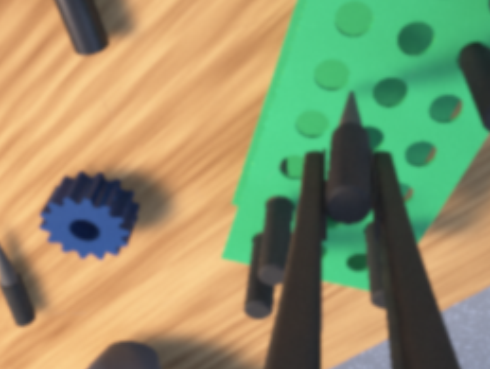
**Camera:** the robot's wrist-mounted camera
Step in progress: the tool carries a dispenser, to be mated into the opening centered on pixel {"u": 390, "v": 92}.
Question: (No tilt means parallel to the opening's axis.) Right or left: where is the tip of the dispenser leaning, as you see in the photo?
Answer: right
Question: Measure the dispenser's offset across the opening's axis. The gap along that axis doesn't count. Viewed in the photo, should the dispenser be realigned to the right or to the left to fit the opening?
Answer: Right
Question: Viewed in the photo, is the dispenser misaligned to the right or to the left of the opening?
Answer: Left
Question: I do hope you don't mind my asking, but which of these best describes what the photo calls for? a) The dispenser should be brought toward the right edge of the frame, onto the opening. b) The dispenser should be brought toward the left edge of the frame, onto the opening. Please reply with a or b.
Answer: a
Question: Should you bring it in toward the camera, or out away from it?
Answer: Out away from it
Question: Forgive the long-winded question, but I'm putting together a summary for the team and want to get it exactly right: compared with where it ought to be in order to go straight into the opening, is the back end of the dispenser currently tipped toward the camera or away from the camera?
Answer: Toward
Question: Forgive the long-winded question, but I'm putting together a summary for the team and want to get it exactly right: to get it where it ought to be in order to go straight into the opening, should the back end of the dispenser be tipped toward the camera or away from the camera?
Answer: Away
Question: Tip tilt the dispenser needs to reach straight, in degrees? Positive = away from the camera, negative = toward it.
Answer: -10°
